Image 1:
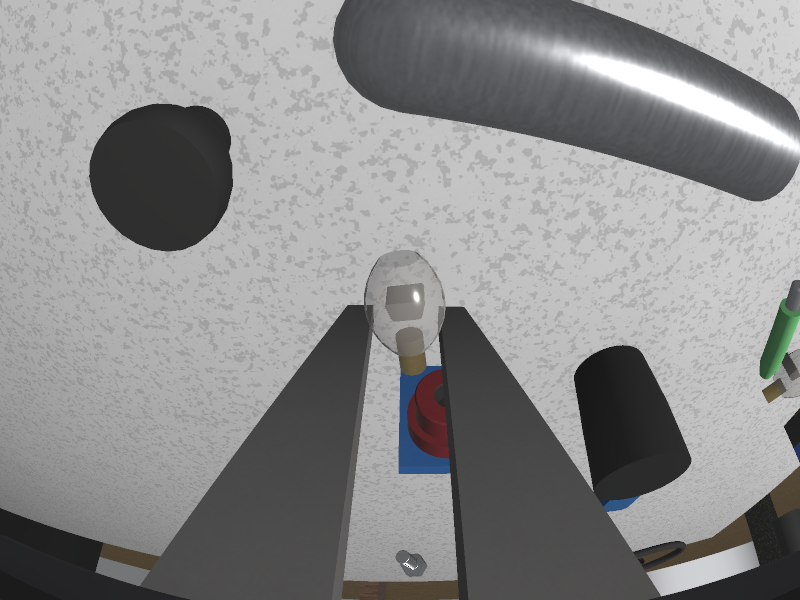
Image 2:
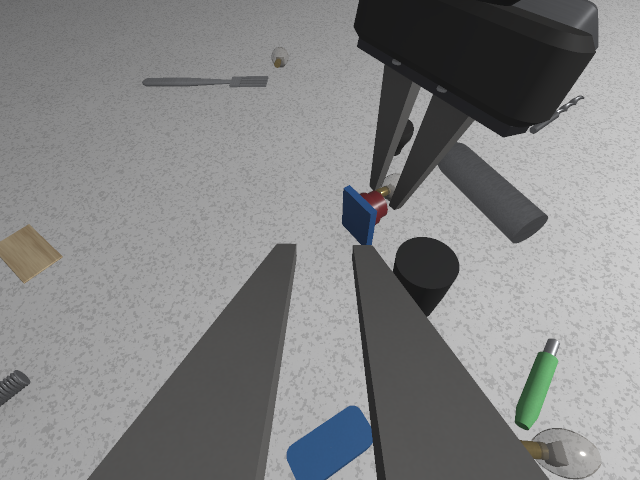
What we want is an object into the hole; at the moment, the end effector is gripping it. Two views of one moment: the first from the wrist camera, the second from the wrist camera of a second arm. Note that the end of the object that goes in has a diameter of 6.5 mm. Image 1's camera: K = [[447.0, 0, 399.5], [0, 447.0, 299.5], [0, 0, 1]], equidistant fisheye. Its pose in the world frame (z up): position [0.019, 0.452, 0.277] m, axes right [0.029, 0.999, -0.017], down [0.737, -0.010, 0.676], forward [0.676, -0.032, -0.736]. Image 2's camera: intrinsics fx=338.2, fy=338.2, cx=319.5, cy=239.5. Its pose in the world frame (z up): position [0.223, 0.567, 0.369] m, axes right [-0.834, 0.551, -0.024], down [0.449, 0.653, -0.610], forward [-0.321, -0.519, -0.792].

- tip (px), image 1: [413, 367]
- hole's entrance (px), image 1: [449, 394]
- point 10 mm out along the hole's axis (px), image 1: [452, 370]
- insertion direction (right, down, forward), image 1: [0.03, 0.74, 0.68]
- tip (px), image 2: [377, 194]
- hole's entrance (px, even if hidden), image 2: [378, 203]
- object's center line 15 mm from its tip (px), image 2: [392, 188]
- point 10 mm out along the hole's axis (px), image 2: [390, 196]
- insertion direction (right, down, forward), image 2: [-0.83, 0.45, -0.32]
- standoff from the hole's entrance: 7 mm
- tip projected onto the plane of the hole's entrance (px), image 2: [369, 198]
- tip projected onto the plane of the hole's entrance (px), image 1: [413, 384]
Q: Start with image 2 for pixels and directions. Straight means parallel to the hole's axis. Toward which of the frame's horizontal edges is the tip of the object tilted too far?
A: Toward the top edge
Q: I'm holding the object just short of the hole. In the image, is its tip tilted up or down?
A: Up
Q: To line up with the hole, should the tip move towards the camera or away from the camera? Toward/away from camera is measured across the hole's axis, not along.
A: towards
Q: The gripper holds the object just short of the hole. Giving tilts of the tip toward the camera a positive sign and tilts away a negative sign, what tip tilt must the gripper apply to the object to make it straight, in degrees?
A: -15°
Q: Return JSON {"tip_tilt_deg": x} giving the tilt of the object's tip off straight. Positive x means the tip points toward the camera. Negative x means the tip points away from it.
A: {"tip_tilt_deg": 15}
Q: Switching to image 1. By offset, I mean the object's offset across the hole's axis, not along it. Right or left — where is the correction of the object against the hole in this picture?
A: Right
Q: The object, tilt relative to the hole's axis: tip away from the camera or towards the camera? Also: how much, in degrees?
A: towards, 13°
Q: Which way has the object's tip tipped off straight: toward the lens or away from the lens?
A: Toward the lens, by 13°.
